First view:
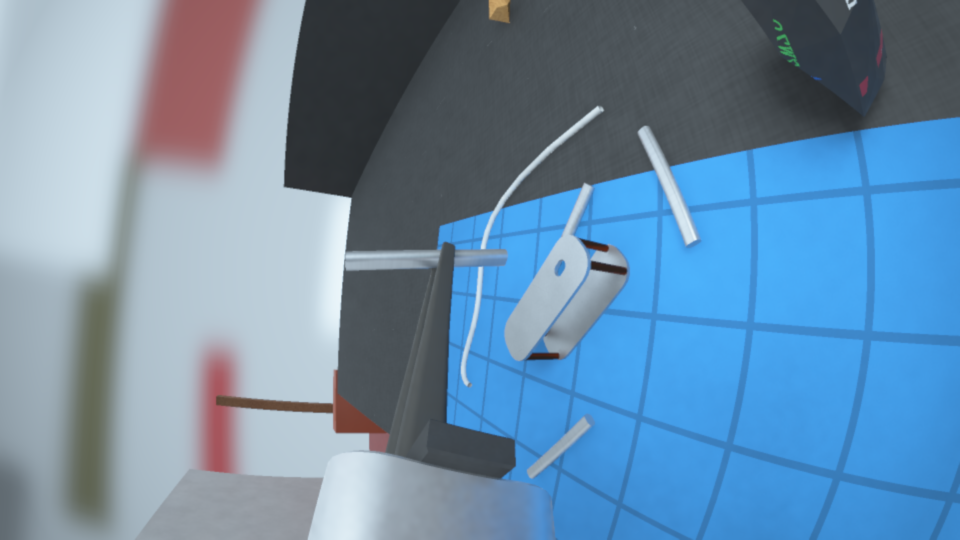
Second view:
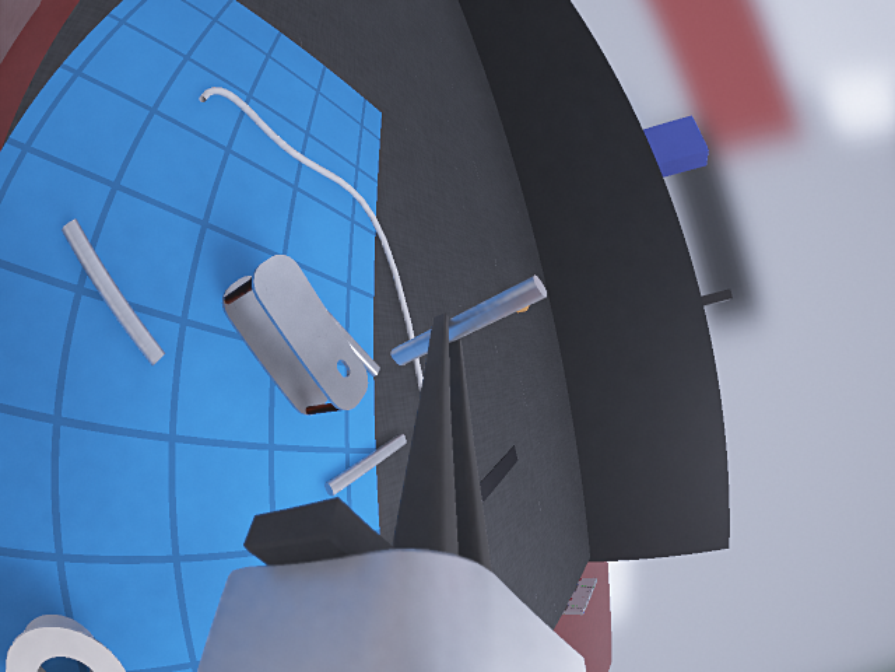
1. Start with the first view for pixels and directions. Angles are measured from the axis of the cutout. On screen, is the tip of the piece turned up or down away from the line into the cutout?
up
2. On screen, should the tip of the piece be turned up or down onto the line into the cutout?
down
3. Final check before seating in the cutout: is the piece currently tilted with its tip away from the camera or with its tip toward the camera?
It is tilted with its tip 6° toward the camera.
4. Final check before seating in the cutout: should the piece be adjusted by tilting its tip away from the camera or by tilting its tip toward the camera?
It should be adjusted by tilting its tip 6° away from the camera.
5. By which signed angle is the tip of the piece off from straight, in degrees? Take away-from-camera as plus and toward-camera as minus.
-6°
